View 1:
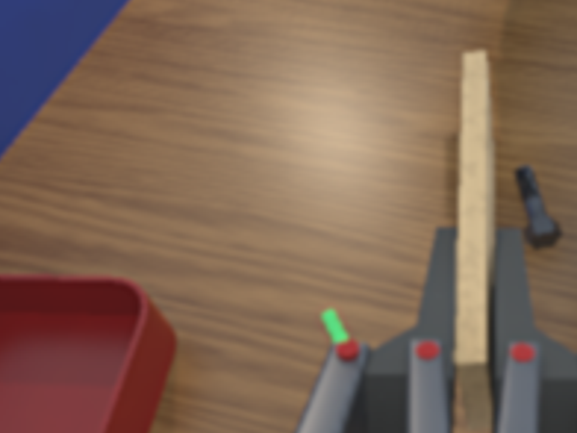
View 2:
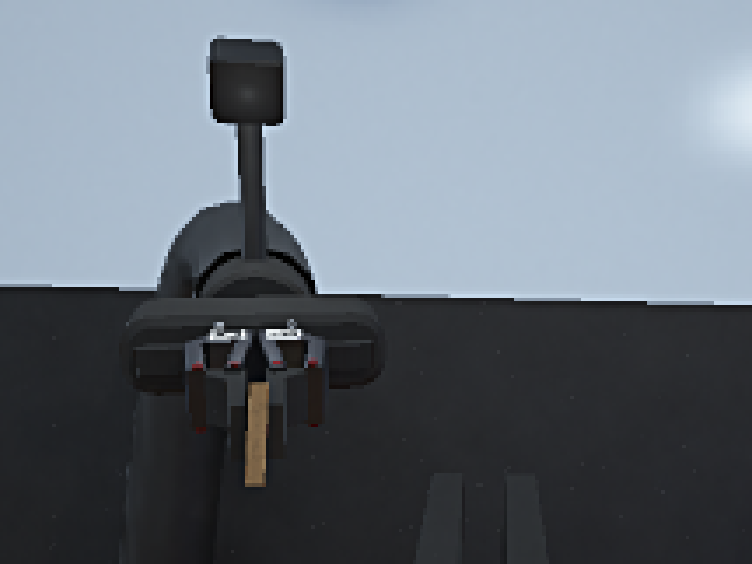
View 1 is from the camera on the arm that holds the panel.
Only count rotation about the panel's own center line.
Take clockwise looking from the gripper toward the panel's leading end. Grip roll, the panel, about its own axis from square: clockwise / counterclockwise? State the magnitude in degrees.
Counterclockwise, 5°
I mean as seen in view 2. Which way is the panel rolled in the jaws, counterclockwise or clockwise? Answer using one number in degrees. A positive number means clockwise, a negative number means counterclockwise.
5
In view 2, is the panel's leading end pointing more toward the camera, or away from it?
Toward
